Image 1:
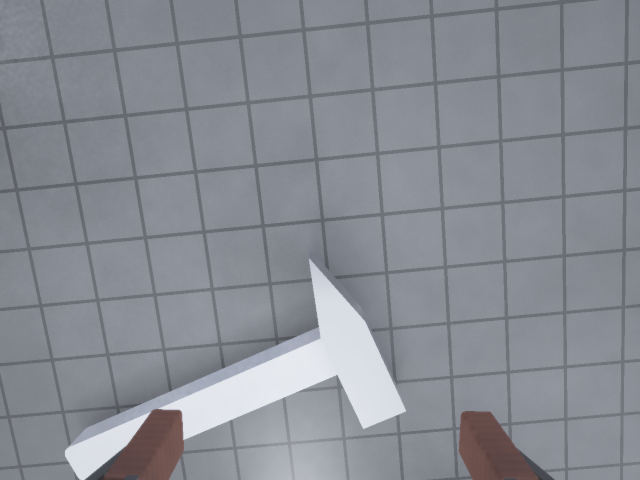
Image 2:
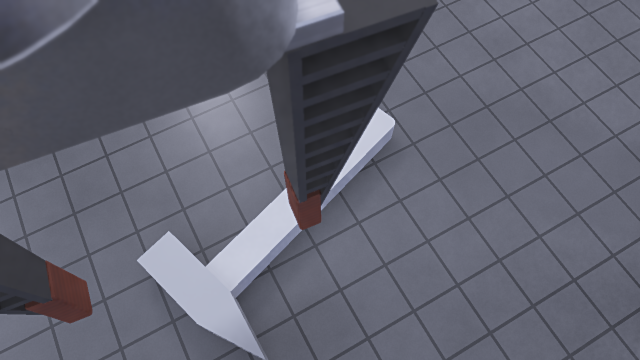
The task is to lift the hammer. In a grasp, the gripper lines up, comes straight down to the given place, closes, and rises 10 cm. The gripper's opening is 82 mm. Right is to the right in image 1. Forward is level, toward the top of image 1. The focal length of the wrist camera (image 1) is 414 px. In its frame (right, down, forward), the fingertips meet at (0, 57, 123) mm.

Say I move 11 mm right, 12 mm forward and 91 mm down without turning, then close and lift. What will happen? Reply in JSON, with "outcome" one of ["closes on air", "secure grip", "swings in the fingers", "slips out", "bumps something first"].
{"outcome": "secure grip"}

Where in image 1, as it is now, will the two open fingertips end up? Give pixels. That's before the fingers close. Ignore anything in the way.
(263, 301) and (424, 302)

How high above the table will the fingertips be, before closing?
7 mm

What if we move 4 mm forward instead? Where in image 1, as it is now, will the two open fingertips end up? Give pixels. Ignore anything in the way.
(183, 416) and (459, 418)
